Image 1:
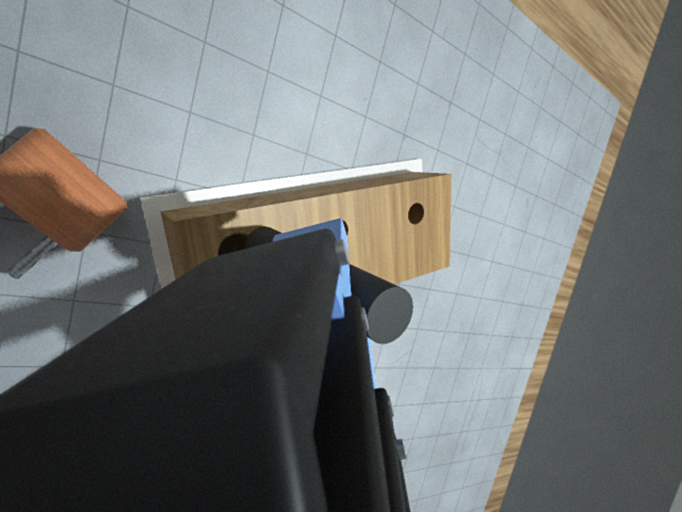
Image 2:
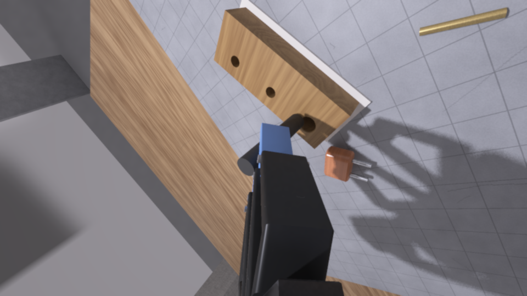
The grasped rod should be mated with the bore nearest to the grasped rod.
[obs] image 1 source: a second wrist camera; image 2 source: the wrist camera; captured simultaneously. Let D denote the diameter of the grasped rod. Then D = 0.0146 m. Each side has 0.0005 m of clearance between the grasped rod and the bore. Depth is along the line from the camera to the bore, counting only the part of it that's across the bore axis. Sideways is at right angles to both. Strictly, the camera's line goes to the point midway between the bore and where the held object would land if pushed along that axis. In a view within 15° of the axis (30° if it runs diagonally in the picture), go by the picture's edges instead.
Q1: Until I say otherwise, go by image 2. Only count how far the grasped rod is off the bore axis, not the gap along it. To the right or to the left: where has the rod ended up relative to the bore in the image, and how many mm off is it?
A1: To the left, 9 mm
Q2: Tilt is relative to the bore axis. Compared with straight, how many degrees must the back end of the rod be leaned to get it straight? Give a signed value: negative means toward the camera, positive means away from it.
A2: +2.0°
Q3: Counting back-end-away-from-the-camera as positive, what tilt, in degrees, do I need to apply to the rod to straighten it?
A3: 2.0 degrees
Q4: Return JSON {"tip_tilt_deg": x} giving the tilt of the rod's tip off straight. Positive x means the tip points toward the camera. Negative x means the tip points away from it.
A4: {"tip_tilt_deg": -2.0}
